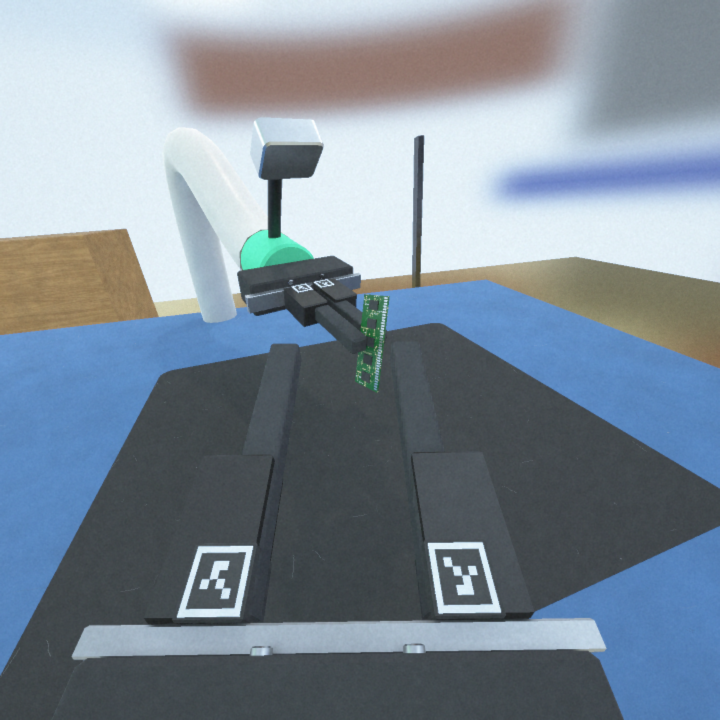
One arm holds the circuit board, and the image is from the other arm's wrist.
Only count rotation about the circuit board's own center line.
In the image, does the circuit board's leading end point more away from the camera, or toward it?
toward
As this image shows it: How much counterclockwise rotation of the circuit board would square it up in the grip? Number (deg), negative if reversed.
17
